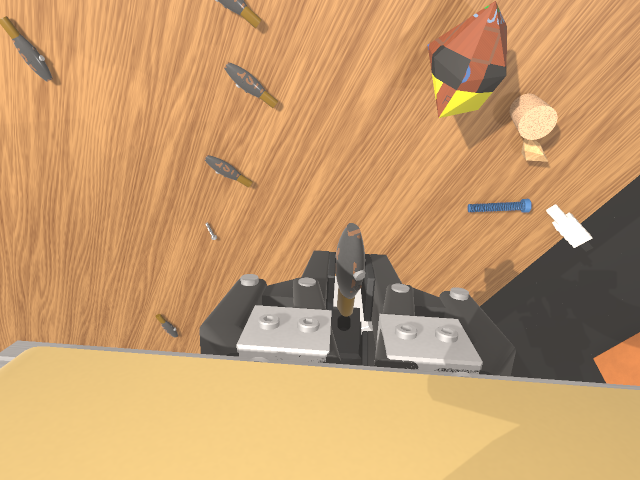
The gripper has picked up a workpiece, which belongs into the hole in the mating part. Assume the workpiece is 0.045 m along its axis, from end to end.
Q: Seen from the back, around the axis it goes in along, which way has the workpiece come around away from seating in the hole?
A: Counterclockwise
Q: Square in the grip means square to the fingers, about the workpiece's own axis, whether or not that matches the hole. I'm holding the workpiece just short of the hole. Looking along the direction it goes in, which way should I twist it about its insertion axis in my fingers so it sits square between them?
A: Clockwise
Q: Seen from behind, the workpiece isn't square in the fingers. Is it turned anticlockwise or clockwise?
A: anticlockwise
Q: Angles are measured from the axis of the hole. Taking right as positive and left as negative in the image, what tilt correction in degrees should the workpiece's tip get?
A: 2.0°
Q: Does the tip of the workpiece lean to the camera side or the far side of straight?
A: It leans to the far side, by 3.1°.
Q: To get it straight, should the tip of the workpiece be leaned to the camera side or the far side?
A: Lean it 3.1° to the camera side.
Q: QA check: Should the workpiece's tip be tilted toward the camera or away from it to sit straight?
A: The tip should be tilted 3.1° toward the camera.
